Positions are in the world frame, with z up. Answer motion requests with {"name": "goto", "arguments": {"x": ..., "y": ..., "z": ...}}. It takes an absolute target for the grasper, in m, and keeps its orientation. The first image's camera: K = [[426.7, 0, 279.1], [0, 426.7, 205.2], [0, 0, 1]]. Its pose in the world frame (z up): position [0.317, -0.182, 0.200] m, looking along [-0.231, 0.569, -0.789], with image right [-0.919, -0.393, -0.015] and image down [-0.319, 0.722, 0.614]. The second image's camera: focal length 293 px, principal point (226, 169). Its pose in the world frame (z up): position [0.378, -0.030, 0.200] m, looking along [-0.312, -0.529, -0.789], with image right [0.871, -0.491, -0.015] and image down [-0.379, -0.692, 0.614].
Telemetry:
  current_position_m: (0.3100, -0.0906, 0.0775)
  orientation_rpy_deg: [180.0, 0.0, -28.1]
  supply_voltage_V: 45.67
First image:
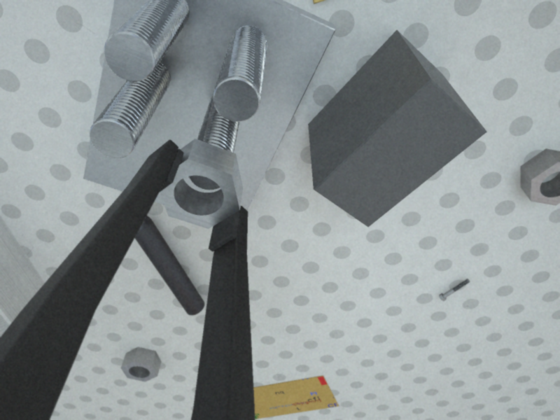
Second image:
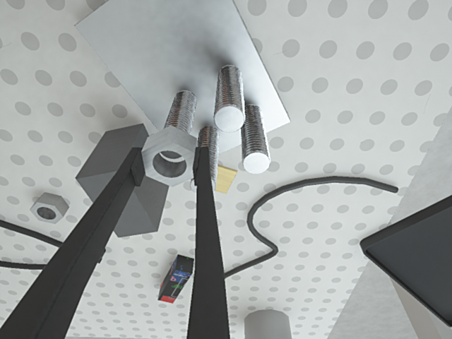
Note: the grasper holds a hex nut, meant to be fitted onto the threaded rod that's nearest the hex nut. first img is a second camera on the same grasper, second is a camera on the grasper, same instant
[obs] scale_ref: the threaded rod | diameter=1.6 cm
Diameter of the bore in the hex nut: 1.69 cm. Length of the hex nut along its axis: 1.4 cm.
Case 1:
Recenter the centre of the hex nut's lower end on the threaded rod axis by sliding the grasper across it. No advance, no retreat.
{"name": "goto", "arguments": {"x": 0.3089, "y": -0.0901, "z": 0.0775}}
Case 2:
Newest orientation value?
[180.0, 0.0, -28.1]
